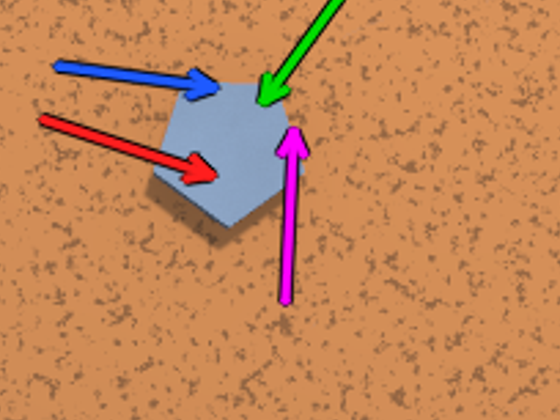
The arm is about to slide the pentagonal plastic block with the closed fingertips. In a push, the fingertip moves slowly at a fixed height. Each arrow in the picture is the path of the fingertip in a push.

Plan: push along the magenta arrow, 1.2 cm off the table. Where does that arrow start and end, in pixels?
From [285, 301] to [293, 132]

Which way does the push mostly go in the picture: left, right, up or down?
up

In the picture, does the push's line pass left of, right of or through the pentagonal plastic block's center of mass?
Right of it

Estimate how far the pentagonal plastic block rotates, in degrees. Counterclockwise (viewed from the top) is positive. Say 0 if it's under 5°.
33
